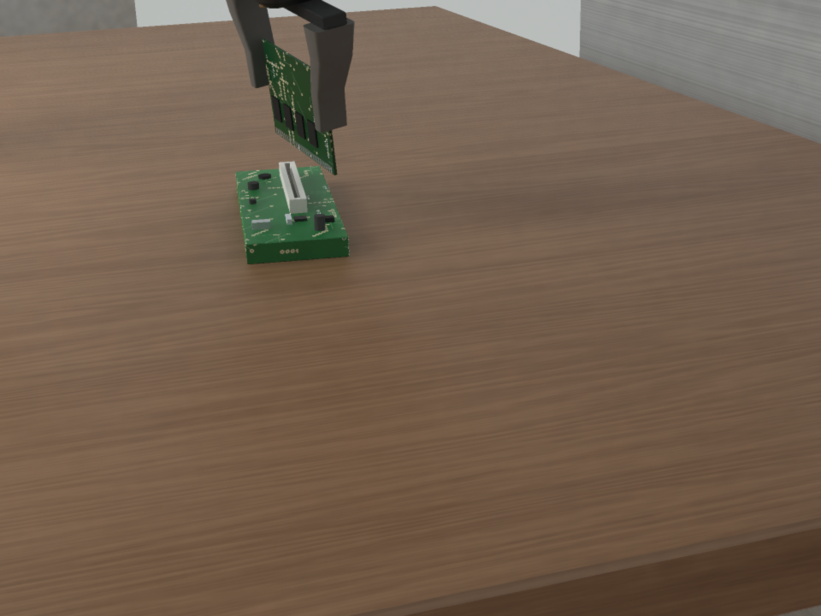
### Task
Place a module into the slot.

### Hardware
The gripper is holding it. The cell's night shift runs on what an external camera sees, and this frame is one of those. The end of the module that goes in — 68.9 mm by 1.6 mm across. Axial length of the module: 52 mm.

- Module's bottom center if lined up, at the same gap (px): (290, 157)
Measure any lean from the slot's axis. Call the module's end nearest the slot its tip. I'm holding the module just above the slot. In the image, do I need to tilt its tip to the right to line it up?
No
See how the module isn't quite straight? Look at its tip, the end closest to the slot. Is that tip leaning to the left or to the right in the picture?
Right
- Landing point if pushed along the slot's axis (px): (306, 175)
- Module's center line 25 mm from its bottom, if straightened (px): (302, 105)
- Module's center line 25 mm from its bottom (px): (299, 107)
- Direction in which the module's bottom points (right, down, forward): [0.08, 0.85, 0.52]
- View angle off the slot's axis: 75.2°
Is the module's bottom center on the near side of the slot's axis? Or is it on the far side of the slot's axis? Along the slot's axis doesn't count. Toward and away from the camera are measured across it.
Far side
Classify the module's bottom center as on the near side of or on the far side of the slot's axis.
Far side
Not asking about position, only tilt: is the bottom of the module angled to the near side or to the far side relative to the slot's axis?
Far side
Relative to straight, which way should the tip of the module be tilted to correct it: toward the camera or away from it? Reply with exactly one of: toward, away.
toward
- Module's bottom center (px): (305, 153)
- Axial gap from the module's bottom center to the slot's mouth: 11.7 mm
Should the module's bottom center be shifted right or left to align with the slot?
Left
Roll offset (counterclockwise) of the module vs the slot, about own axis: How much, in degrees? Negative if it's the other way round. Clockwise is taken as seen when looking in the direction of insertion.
20.5
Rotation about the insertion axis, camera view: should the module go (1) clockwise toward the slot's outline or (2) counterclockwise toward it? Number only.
1
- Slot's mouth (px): (292, 179)
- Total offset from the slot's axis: 10.8 mm
